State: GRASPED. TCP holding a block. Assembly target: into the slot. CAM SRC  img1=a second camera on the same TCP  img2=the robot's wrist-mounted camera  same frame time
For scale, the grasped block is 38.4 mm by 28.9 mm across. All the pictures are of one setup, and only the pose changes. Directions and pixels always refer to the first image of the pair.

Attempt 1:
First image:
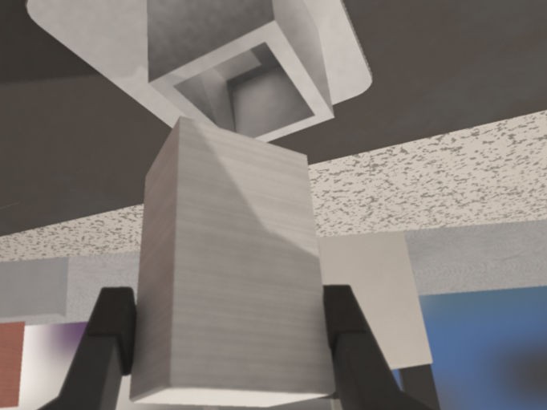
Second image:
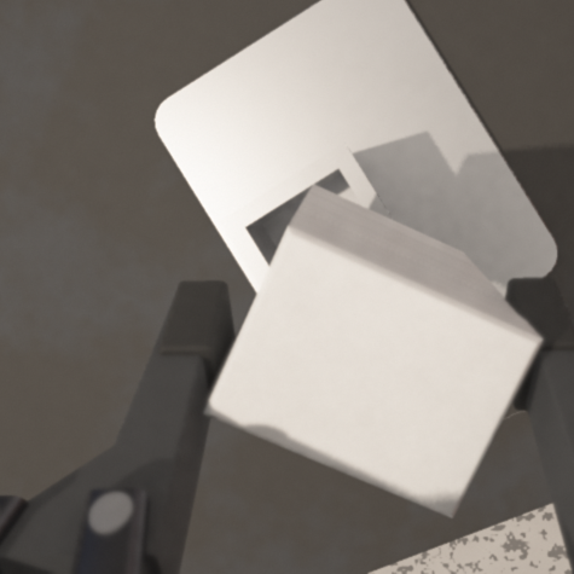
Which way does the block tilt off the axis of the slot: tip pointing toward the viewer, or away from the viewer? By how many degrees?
Away, 7 degrees
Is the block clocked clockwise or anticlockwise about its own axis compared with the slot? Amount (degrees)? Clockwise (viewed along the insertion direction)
Anticlockwise, 33 degrees
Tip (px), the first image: [223, 163]

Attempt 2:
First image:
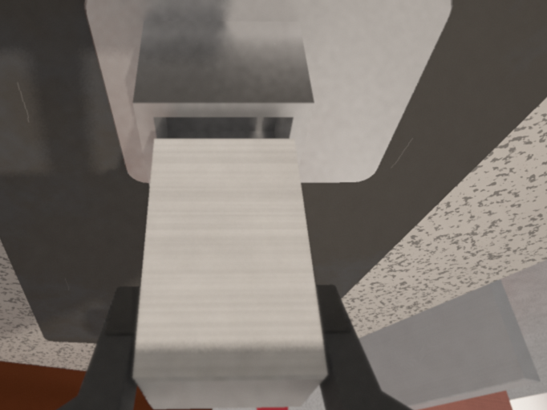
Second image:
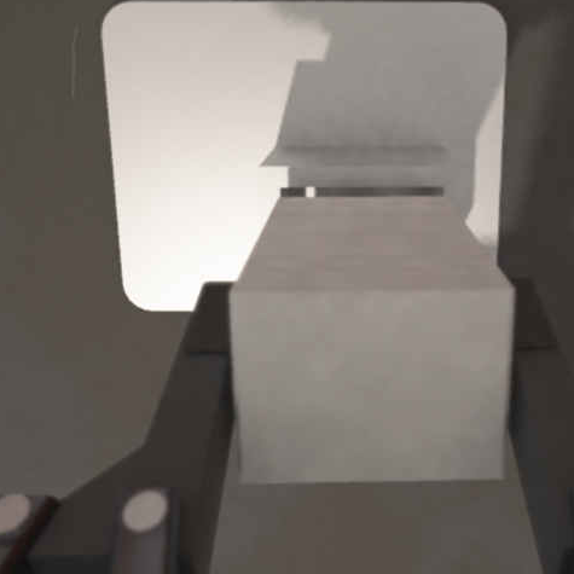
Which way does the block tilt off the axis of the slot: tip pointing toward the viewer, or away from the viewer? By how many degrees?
0 degrees
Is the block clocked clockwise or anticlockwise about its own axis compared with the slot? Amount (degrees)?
0 degrees
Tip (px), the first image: [223, 171]
